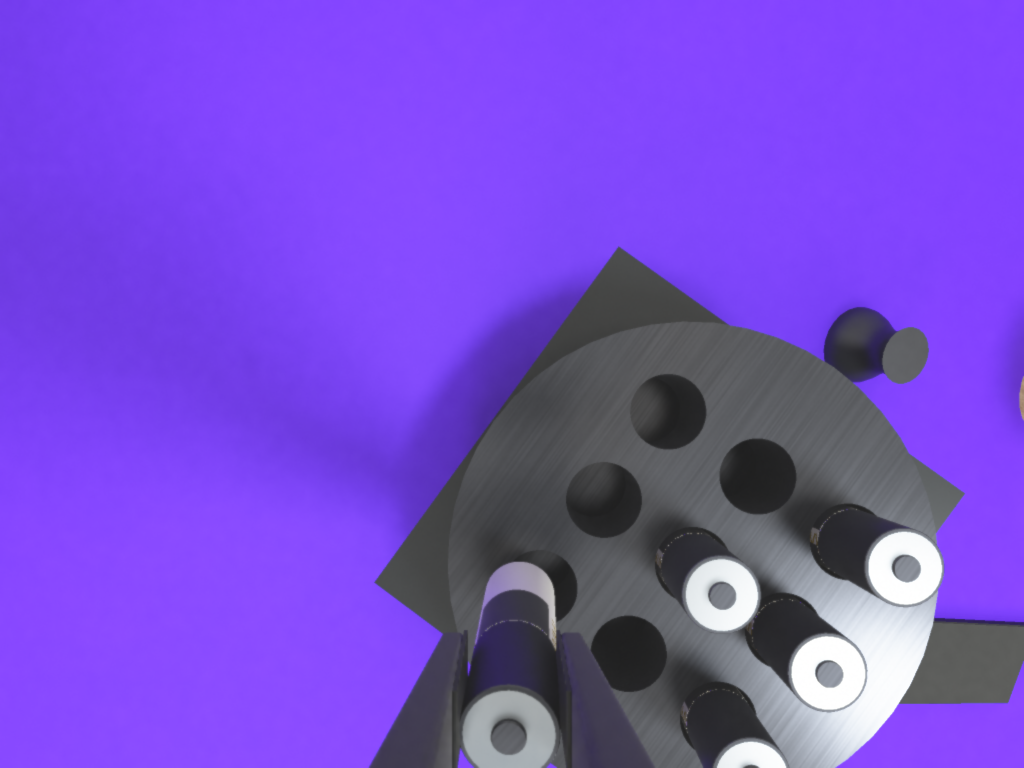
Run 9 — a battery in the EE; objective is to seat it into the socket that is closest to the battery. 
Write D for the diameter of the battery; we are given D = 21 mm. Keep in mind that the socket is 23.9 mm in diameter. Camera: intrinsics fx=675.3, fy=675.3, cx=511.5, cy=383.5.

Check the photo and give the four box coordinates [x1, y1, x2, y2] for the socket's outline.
[502, 550, 577, 626]
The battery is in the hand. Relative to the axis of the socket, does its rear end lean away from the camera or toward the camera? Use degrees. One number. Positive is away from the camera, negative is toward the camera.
7
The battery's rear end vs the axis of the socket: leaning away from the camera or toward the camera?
Away
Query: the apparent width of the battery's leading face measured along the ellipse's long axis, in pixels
69
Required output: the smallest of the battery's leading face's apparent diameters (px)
65
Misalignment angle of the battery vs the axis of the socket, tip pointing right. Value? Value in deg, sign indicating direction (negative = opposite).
1
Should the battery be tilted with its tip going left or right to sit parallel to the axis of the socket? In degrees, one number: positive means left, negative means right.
1
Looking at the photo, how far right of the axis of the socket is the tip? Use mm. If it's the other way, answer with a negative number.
-6.2
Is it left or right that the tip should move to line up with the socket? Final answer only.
Right
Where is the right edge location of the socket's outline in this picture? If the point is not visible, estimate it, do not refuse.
(577, 589)
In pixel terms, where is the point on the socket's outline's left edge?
(502, 587)
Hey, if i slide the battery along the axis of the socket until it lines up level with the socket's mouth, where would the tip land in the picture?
(520, 588)
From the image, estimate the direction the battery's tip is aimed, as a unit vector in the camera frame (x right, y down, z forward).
[0.04, -0.10, 0.99]
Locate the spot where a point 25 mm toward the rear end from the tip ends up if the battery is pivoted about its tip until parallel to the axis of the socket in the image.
(518, 621)
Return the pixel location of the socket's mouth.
(539, 588)
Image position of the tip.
(519, 594)
